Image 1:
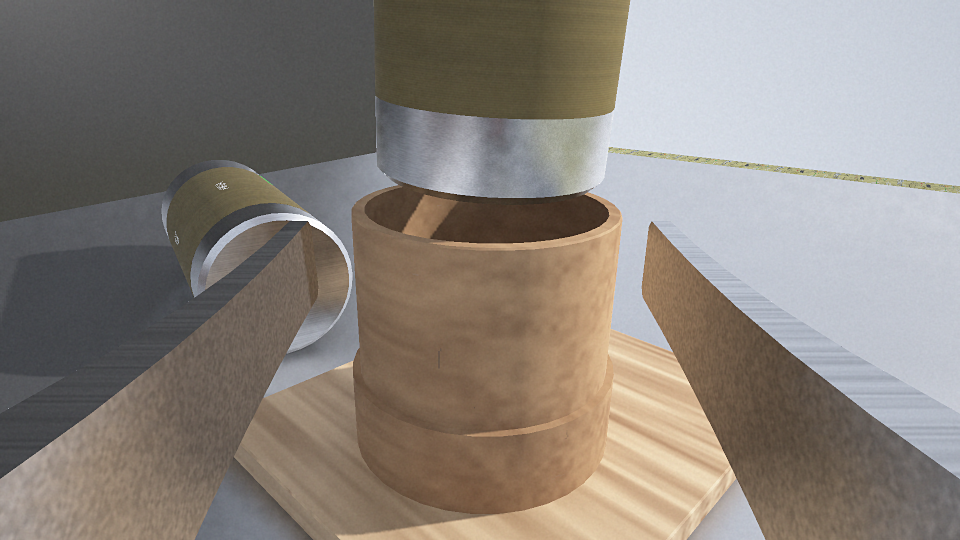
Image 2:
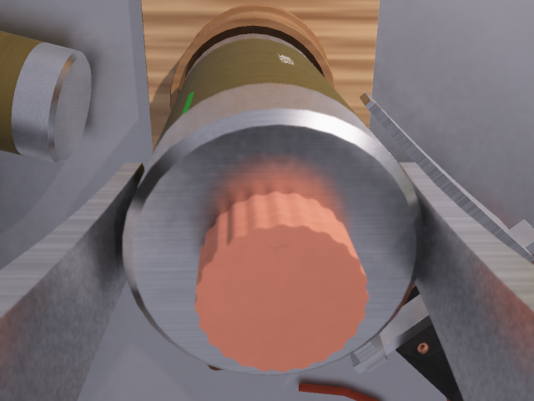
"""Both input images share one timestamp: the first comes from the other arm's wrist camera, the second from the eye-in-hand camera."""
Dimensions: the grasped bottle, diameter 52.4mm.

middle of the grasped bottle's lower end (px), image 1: [489, 173]
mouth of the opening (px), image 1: [486, 205]
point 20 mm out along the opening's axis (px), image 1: [488, 119]
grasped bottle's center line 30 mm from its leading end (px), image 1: [498, 35]
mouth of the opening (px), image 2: [253, 105]
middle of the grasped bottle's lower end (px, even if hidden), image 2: [253, 108]
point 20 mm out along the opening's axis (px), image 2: [251, 118]
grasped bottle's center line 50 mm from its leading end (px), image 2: [259, 150]
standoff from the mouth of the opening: 8 mm
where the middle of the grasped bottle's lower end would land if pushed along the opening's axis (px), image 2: [253, 103]
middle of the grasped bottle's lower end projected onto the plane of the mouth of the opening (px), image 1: [489, 205]

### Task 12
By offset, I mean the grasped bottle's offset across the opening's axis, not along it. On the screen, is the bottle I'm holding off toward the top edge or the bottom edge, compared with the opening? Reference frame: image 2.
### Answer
top

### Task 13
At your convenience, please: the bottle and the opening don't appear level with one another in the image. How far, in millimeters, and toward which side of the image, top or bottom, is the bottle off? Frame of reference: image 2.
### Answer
Toward the top, 1 mm

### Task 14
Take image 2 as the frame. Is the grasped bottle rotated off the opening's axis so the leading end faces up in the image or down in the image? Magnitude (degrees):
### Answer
up, 1 degree

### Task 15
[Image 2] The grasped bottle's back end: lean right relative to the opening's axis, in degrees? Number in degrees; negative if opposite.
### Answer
4
